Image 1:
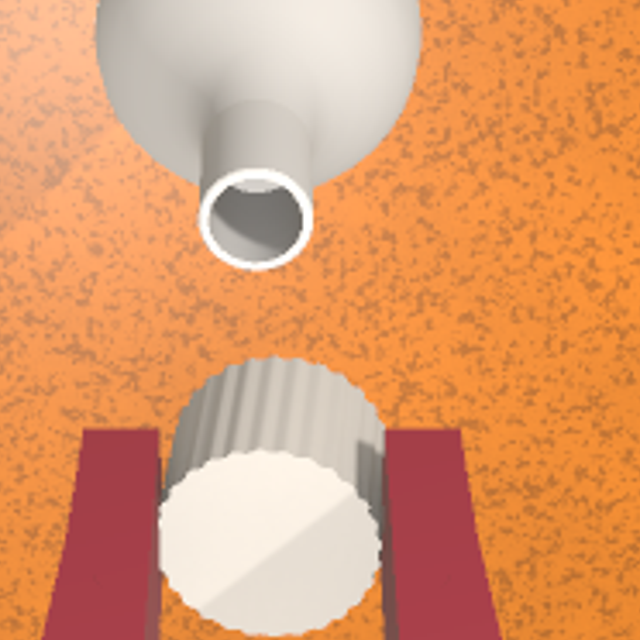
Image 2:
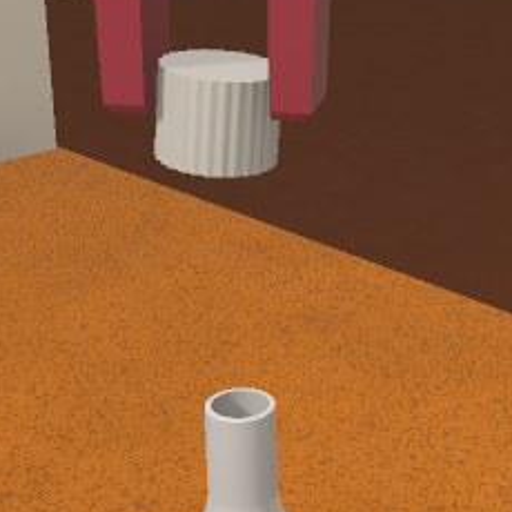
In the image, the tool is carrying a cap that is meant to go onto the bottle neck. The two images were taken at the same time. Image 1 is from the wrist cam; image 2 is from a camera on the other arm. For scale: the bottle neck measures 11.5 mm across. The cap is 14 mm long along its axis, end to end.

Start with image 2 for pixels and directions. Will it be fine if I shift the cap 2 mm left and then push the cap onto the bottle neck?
No. That move goes the wrong way. Tilt the cap's rear end 5° left, pivoting on its leading end. Move the cap 2 mm right. Then guide it straight on.
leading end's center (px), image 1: x=281, y=448
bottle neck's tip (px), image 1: x=255, y=220
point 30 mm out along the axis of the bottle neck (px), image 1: x=254, y=378
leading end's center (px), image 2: x=216, y=157
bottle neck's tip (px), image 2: x=240, y=403
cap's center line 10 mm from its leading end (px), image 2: x=219, y=92
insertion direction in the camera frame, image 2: [-0.03, 0.93, 0.37]
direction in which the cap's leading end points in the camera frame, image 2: [-0.11, 0.92, 0.37]
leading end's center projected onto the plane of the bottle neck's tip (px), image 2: x=225, y=404
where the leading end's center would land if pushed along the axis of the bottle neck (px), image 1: x=280, y=217
